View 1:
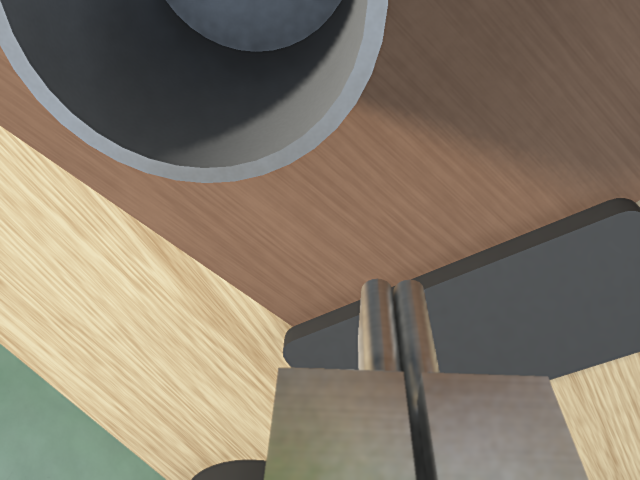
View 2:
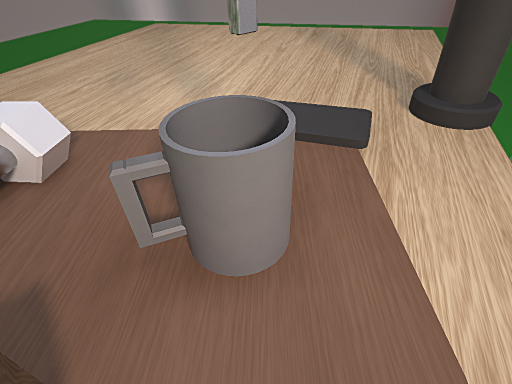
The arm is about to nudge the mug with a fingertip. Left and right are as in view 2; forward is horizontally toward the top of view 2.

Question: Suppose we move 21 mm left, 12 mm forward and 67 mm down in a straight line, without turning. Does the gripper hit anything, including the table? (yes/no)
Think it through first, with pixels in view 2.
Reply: Path of the gripper's tip: (243, 32) to (222, 126)
Height above the table: 117 mm to 49 mm
Nothing is in the way.
Answer: no
